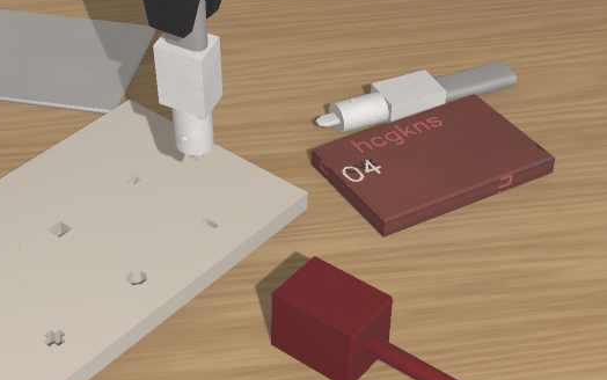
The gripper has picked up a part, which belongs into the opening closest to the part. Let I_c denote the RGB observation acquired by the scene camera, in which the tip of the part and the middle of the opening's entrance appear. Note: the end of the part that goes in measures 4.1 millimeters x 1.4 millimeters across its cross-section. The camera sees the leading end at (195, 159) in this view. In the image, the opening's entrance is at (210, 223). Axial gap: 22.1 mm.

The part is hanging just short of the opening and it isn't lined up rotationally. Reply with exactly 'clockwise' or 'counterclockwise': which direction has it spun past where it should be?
counterclockwise
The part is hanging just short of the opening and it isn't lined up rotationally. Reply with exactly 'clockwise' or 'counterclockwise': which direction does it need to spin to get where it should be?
clockwise
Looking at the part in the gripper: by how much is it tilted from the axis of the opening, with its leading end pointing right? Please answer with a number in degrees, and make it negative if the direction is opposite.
2
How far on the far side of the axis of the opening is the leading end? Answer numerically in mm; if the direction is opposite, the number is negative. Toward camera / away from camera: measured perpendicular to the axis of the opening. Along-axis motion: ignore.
-3
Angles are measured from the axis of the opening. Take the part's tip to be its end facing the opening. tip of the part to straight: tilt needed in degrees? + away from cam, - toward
-9°
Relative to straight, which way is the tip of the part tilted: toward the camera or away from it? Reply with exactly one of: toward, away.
away
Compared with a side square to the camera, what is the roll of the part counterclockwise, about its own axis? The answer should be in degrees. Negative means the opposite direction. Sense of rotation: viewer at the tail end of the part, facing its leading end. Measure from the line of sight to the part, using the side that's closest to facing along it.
-31
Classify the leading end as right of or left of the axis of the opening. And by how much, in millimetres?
left, 3 mm
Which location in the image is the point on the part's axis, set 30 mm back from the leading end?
(188, 63)
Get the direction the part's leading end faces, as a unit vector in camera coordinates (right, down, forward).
[0.06, 0.72, 0.69]
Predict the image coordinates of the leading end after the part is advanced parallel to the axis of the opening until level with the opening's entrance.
(197, 232)
